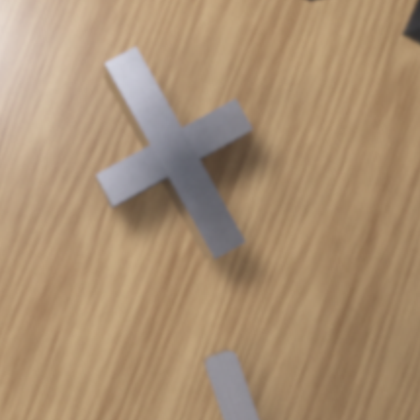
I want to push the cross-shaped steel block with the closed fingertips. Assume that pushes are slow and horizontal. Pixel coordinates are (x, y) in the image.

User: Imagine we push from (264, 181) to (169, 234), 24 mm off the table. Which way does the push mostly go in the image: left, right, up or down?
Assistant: left

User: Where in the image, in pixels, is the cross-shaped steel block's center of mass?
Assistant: (171, 155)

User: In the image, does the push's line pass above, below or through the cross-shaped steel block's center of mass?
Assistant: Below it

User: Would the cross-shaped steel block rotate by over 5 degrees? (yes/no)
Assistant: yes
